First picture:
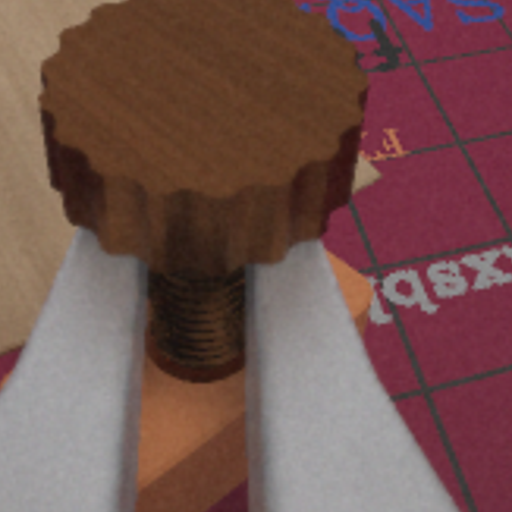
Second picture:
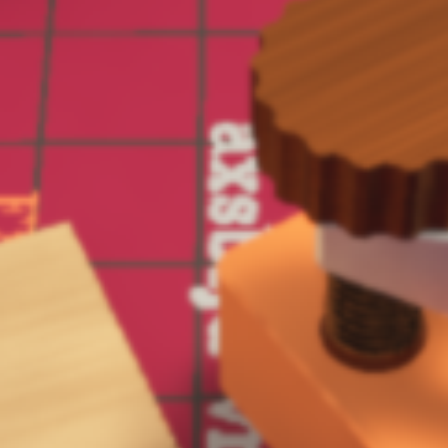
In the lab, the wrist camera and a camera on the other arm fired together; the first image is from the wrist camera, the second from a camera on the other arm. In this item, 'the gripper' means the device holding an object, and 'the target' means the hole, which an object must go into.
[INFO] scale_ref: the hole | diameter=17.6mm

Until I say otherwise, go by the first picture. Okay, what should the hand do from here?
It's lined up and straight, so guide it straight in.
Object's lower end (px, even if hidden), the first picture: (201, 329)
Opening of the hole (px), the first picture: (201, 336)
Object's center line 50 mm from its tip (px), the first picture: (203, 101)
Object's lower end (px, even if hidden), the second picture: (372, 323)
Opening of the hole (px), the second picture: (373, 330)
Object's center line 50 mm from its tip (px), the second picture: (389, 89)
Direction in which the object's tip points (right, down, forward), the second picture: [0.00, 0.59, 0.81]
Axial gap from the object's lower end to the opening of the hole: 0.2 cm
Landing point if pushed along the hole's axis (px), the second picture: (371, 330)
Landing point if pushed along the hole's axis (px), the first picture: (201, 335)
